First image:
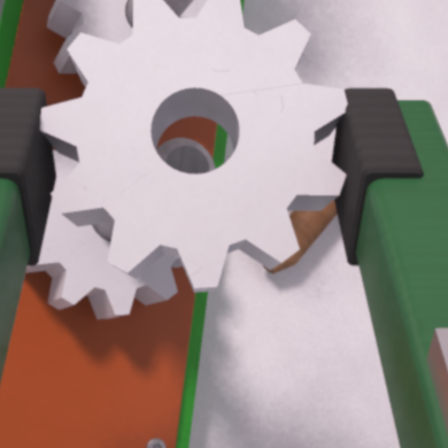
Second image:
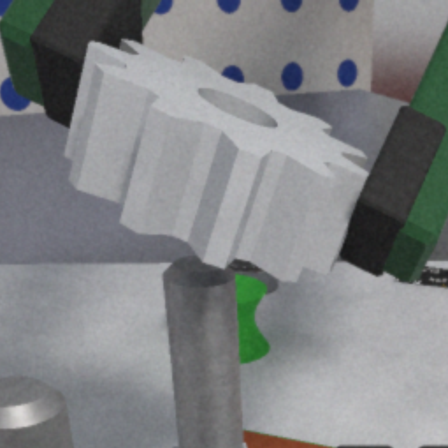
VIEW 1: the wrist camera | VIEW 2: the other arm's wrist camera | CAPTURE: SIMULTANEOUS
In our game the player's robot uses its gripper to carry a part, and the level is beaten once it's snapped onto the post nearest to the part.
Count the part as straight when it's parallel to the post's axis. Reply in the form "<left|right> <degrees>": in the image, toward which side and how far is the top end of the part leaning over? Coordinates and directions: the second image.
right 20
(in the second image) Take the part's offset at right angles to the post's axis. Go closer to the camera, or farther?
Farther.
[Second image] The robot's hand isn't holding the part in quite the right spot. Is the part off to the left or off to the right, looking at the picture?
It's off to the right.
